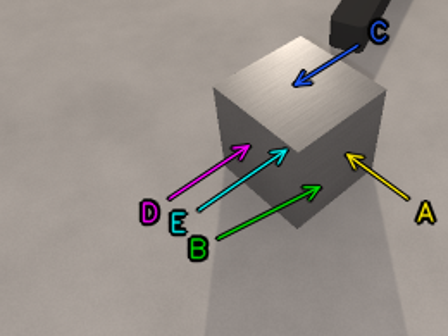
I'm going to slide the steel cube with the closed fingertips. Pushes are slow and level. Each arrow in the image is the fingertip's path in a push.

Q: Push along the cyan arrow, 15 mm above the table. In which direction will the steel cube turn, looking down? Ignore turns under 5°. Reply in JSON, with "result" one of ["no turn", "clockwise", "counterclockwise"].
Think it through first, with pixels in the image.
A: The push goes from [199, 209] to [285, 150].
In the image, it goes mostly right.
The center of mass is at [299, 130]. Projected to the push's height, it's at [298, 141].
The push's line passes through the center of mass.
Pushing right, through the center of mass, slides it with almost no turn.
Answer: {"result": "no turn"}
